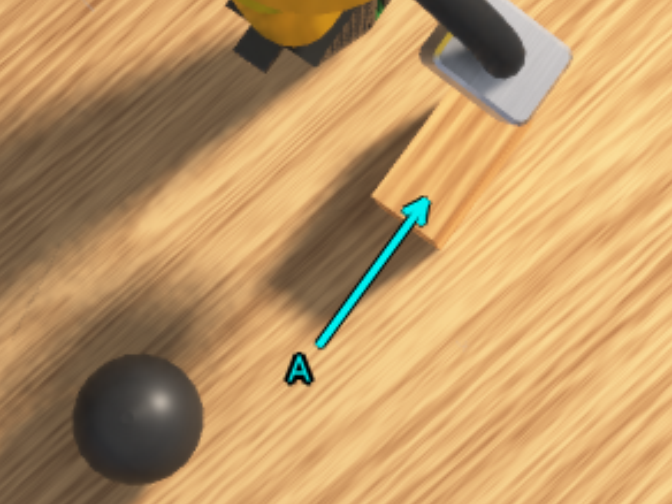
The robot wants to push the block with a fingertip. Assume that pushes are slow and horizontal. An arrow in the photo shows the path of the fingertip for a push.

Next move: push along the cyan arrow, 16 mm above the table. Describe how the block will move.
It slides along with almost no turn.

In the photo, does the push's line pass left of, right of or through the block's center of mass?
Through it

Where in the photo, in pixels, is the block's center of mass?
(453, 159)
